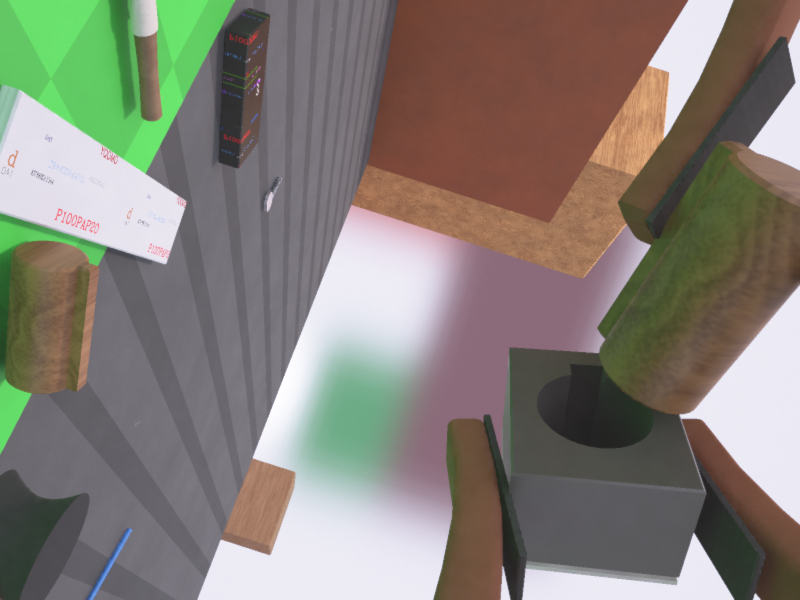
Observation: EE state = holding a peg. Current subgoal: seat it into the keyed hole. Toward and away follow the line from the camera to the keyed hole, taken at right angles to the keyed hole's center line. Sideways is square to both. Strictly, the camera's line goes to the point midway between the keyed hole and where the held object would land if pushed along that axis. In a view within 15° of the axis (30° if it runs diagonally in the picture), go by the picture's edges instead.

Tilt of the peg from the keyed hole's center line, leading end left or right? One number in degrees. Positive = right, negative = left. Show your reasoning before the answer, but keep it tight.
Leading end at x=645, y=377
30 mm back along its center line: x=741, y=250
If it were straight, that would be at x=678, y=235
The difference has a component of 66.3 px right
At about 6.55 px/mm, that's 66.3 / 6.55 = 10.1 mm
Its rear end leans asin(10.1 / 30) = 20° that way, so its leading end points left
Answer: -20
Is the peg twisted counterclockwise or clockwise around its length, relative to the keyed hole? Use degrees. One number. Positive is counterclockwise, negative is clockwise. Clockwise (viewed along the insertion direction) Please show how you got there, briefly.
Across its leading end, its midline runs from x=611, y=339 to x=684, y=420
Matched to the keyed hole, that would run from x=637, y=343 to x=656, y=416
So it's rolled about 33° counterclockwise
Answer: 33
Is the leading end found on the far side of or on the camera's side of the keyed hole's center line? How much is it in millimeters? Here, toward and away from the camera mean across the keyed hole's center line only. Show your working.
Leading end at x=645, y=377, keyed hole at x=594, y=408
Gap along the axis ≈ 5.7 mm
Pushed straight in, it lands at x=640, y=400
Its miss has a component of 18.1 px away from the camera
Scale that way ≈ 3.16 px/mm
Offset = 18.1 / 3.16 = 5.7 mm
Answer: 5.7 mm to the far side
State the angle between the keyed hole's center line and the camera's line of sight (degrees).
51
